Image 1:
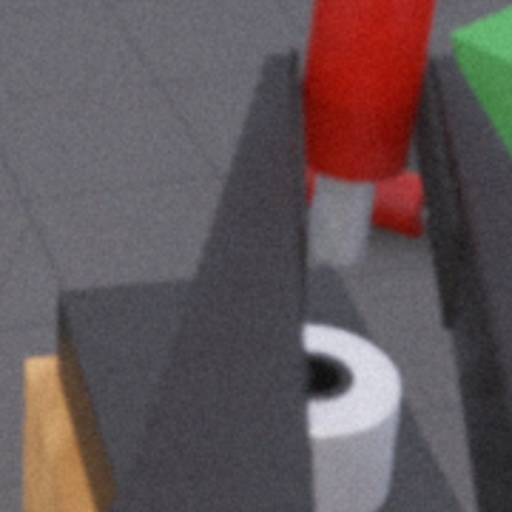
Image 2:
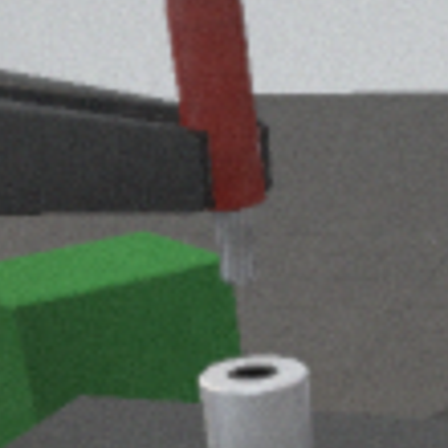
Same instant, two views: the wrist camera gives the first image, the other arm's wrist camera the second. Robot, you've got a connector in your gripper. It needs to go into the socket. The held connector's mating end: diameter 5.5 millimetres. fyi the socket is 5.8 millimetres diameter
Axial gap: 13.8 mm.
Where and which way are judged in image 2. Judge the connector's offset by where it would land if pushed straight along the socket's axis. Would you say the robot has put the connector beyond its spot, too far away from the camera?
No
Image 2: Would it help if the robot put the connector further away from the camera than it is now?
Yes
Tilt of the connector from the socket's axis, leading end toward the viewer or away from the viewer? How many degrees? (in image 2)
away, 2.7°
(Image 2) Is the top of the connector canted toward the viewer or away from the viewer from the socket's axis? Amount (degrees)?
toward, 2.7°
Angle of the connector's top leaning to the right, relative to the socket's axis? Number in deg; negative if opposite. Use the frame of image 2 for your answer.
-1.1
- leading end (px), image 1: [334, 254]
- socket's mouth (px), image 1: [311, 375]
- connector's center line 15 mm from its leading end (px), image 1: [356, 115]
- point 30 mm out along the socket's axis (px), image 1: [338, 106]
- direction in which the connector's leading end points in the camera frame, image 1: [-0.10, 0.89, 0.45]
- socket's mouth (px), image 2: [253, 372]
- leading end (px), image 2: [240, 281]
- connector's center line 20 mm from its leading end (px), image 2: [220, 131]
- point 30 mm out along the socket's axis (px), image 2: [229, 158]
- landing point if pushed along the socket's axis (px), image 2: [251, 375]
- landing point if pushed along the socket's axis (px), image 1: [322, 373]
